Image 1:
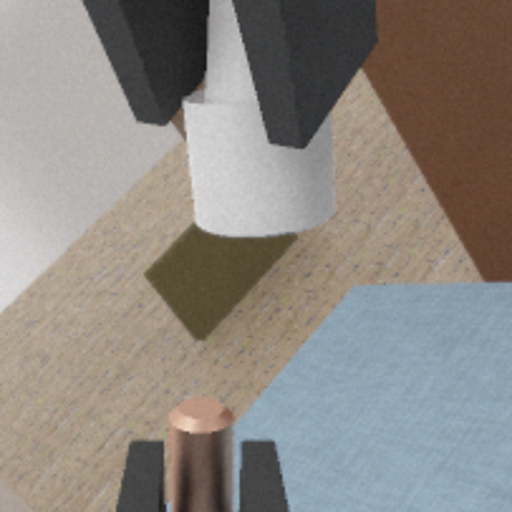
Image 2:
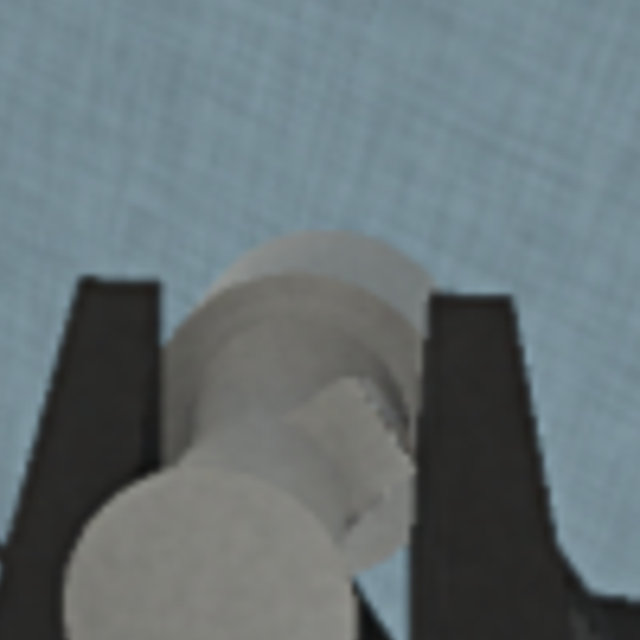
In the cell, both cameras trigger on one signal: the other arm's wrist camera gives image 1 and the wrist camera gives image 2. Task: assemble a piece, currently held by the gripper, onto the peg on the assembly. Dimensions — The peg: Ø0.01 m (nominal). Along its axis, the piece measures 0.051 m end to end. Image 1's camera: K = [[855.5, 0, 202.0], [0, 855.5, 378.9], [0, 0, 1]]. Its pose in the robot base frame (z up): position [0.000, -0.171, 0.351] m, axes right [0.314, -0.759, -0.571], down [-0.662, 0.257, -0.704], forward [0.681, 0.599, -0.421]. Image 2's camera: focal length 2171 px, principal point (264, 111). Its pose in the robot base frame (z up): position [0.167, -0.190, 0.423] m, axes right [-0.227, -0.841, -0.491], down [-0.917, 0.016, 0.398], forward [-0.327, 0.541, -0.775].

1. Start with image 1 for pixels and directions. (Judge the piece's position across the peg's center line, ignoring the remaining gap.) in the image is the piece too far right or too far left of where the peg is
too far right
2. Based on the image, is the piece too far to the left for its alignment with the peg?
No
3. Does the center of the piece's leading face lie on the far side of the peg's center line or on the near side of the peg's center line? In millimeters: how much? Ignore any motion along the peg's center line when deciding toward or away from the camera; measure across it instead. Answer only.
Far side, 4.0 mm
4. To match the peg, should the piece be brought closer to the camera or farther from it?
Closer
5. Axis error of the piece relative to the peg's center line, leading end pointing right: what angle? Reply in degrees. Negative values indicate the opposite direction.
5
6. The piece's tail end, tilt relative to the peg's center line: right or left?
Left
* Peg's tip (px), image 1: (200, 407)
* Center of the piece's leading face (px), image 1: (265, 216)
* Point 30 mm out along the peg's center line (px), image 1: (198, 213)
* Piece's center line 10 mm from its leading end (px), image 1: (260, 144)
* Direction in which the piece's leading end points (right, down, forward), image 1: [0.10, 0.89, 0.44]
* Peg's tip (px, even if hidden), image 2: (267, 405)
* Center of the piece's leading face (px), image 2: (328, 367)
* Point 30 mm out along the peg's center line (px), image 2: (240, 486)
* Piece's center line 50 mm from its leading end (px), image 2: (211, 605)
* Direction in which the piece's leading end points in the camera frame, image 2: [0.14, -0.11, 0.98]
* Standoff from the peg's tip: 28.5 mm
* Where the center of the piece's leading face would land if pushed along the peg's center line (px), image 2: (339, 309)
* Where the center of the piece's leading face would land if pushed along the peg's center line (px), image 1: (261, 396)
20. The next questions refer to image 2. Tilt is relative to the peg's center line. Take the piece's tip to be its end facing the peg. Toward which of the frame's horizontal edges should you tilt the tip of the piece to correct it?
Toward the bottom edge
